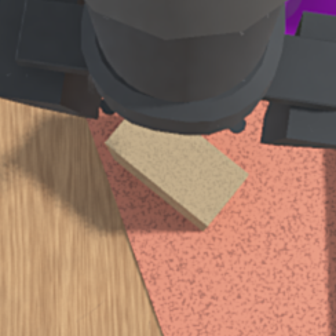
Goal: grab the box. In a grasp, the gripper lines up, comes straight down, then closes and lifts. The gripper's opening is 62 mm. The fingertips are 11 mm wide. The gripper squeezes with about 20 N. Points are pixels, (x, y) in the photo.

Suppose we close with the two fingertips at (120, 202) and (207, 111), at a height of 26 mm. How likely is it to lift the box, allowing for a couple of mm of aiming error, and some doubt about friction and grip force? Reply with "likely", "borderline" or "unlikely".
likely
